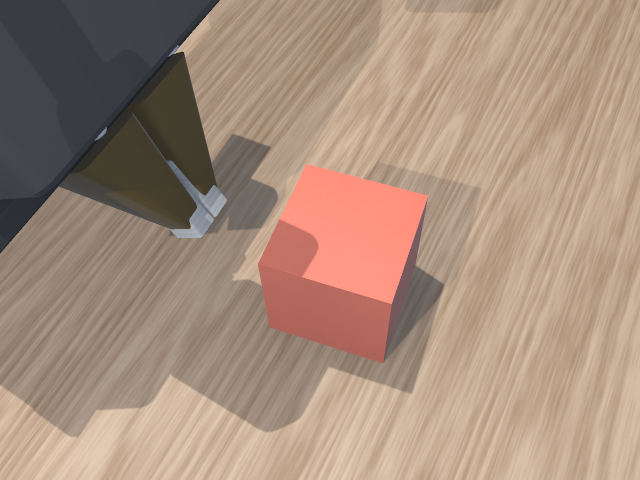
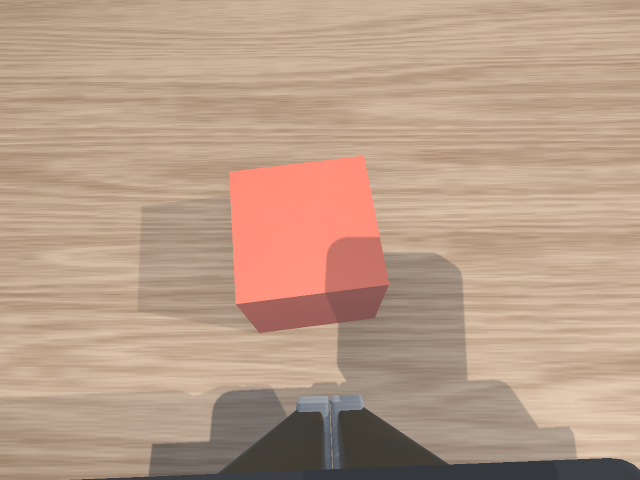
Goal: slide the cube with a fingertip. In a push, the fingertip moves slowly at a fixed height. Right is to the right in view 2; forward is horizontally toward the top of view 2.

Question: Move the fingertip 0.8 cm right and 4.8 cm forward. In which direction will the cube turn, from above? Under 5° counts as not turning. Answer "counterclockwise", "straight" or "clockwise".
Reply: counterclockwise
